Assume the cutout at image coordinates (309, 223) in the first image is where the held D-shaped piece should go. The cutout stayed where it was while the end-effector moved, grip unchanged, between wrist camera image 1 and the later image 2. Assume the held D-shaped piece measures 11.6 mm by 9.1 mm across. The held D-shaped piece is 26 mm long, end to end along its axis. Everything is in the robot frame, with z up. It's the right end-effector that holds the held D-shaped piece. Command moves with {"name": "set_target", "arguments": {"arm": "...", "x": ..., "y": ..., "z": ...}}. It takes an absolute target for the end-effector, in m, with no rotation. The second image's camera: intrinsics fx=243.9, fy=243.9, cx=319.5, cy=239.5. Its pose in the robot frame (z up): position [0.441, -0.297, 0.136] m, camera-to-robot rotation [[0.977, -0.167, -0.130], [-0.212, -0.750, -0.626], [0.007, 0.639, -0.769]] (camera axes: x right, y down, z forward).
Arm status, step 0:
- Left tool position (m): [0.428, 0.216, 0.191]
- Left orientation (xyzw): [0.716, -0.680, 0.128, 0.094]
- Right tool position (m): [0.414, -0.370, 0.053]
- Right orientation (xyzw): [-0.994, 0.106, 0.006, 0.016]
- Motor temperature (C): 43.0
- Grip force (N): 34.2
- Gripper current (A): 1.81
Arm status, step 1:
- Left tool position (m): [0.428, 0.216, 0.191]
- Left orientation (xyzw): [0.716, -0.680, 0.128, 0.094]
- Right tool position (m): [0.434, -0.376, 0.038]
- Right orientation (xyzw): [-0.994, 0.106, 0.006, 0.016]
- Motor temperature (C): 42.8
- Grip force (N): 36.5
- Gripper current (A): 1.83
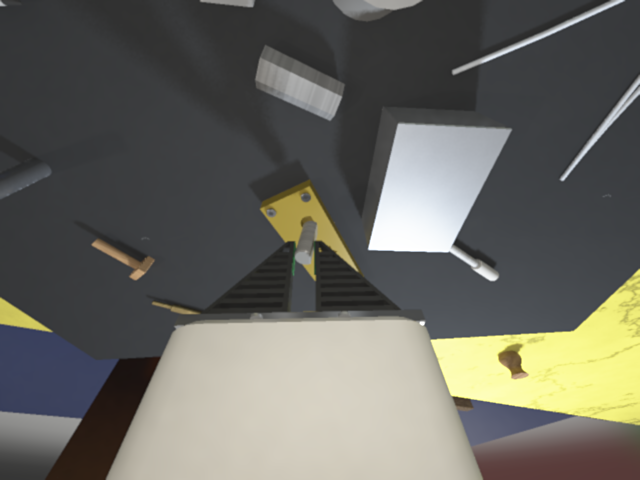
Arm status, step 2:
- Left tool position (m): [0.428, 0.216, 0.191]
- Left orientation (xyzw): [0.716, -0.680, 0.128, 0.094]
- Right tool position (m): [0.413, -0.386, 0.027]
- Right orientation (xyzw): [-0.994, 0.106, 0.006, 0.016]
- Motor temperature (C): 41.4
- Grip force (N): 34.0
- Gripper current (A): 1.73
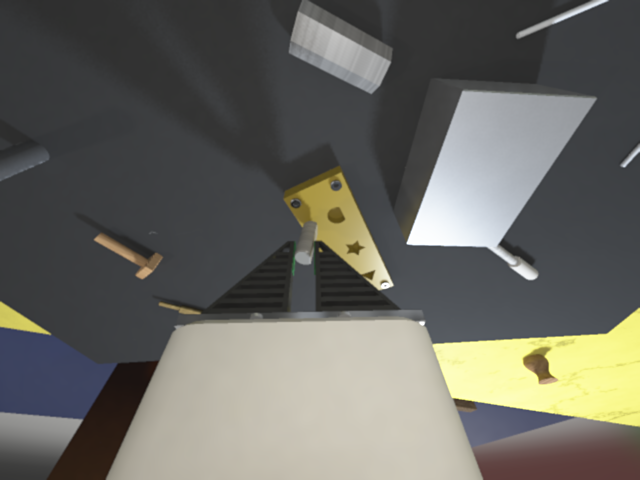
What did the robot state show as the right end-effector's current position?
[0.413, -0.386, 0.027]
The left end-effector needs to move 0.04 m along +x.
{"name": "set_target", "arguments": {"arm": "left", "x": 0.468, "y": 0.216, "z": 0.191}}
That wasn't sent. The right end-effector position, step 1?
[0.434, -0.376, 0.038]
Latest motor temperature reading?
41.4 C
